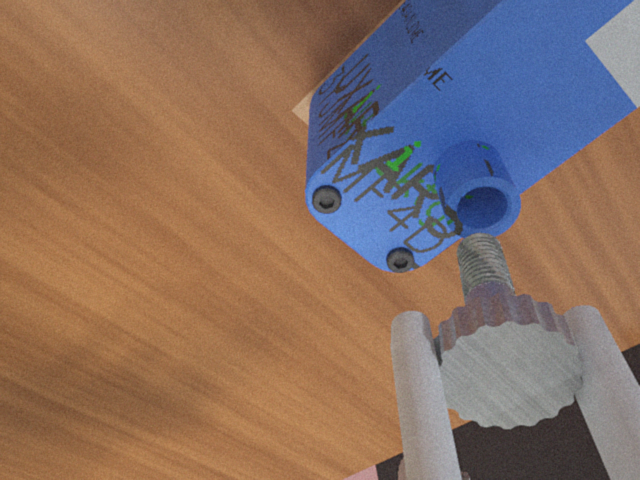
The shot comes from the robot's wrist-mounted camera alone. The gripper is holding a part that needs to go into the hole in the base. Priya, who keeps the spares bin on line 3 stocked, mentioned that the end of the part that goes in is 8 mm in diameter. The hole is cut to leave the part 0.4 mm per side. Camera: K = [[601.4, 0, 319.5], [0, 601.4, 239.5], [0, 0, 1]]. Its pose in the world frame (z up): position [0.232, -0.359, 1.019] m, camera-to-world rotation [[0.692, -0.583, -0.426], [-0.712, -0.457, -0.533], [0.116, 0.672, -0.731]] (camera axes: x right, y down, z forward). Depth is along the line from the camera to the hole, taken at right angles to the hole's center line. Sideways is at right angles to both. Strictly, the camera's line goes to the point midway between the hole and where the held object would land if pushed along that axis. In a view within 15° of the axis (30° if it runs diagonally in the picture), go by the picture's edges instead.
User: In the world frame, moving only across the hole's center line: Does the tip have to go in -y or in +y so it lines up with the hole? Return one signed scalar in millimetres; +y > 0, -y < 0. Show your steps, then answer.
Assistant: Move right ≈ 3.0 mm, along [0.93, -0.36, 0.06]
Move away from the camera ≈ -6.1 mm, along [-0.37, -0.92, 0.16]
y: 3.0 × -0.36 + -6.1 × -0.92 = 4.5 mm
Final answer: 4.5
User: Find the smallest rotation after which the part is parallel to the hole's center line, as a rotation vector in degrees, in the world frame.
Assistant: [7, 1, 0]
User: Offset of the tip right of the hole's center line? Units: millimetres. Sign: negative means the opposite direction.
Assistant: -3.0
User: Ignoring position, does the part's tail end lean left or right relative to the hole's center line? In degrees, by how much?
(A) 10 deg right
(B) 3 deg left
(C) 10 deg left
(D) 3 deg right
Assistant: B
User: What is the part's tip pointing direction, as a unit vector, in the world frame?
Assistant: [0.01, -0.29, -0.96]
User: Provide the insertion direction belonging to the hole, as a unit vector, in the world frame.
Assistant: [0.00, -0.17, -0.99]
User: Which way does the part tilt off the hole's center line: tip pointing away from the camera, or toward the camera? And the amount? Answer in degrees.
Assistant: 6 deg away
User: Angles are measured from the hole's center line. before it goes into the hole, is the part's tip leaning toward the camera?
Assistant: no
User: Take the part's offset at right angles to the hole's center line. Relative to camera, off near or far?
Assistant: Far
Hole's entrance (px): (482, 209)
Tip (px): (478, 250)
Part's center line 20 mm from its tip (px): (495, 322)
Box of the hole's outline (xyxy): [457, 188, 508, 230]
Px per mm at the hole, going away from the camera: 4.7
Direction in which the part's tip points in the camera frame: [0.10, -0.52, 0.85]
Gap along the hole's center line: 2.8 mm
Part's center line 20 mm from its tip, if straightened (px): (506, 331)
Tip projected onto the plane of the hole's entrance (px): (475, 241)
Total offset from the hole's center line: 6.8 mm
